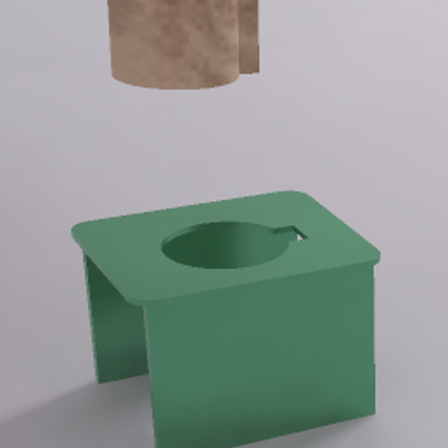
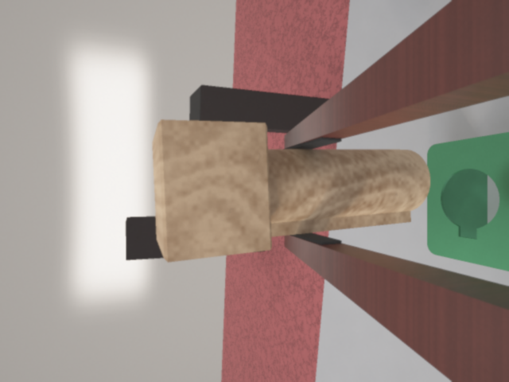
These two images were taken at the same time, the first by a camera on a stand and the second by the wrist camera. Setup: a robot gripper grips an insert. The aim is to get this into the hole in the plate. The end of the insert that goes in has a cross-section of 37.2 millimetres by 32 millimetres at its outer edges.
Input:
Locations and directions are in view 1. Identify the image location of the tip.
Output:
(175, 74)

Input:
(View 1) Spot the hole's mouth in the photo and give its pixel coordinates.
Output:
(225, 244)

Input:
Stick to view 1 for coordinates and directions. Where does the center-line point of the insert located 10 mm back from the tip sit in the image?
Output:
(174, 35)

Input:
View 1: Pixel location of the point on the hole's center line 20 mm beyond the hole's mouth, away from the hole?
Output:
(221, 175)

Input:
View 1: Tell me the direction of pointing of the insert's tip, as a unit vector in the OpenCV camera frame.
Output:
[-0.07, 0.90, 0.43]

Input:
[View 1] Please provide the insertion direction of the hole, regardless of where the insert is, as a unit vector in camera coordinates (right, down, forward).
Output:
[-0.05, 0.88, 0.48]

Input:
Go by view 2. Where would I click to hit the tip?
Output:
(403, 180)

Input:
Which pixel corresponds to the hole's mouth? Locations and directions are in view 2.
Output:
(467, 198)

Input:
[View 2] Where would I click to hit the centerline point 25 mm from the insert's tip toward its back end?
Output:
(363, 182)

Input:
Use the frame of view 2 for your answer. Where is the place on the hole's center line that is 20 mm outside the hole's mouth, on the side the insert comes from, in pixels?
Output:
(440, 199)

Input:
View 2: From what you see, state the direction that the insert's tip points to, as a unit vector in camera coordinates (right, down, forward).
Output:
[0.94, -0.05, 0.35]

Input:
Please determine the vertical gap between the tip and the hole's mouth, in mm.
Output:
48

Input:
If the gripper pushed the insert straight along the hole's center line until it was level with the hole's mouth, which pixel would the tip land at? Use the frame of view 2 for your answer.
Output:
(470, 181)

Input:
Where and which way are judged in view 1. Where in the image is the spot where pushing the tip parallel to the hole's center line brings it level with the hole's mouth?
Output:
(188, 248)

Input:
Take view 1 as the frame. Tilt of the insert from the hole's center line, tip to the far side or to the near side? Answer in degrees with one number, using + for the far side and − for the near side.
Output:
-3

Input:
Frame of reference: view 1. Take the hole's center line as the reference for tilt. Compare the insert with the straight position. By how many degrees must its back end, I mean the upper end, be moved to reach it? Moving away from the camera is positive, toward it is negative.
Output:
-3°

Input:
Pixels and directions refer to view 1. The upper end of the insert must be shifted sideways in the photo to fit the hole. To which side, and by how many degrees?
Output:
Left, 2°

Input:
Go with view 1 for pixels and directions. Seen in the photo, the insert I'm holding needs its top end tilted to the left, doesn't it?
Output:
Yes

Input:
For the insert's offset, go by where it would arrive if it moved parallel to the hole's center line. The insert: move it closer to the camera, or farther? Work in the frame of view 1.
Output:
Farther

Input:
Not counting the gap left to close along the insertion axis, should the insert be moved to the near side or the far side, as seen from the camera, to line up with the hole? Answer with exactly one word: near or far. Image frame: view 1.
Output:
far

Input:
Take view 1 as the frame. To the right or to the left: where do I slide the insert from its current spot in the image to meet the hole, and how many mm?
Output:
To the right, 10 mm

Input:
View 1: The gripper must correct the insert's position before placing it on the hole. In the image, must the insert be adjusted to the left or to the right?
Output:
To the right
